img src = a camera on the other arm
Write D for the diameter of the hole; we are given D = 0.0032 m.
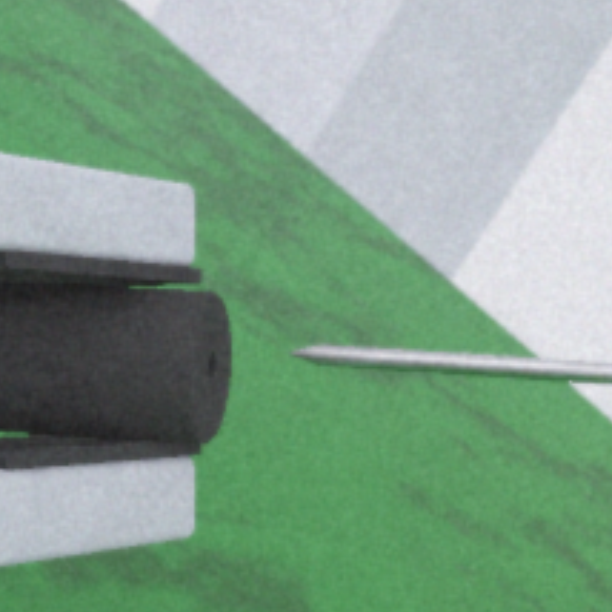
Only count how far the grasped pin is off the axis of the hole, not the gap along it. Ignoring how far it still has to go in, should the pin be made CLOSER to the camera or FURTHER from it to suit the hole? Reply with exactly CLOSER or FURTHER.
CLOSER
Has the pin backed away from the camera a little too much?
Yes
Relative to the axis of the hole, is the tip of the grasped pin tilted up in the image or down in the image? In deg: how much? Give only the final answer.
0 degrees
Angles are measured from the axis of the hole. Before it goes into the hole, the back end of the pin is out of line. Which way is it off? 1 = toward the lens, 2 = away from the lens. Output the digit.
1
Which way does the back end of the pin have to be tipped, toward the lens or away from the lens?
Away from the lens
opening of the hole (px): (213, 368)
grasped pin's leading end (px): (290, 353)
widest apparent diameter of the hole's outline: 33 px
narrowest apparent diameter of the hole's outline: 9 px
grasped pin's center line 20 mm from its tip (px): (479, 365)
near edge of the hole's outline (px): (208, 368)
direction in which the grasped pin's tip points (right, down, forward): [-0.98, -0.06, 0.18]
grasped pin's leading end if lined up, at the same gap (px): (272, 371)
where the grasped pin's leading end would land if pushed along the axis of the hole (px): (234, 350)
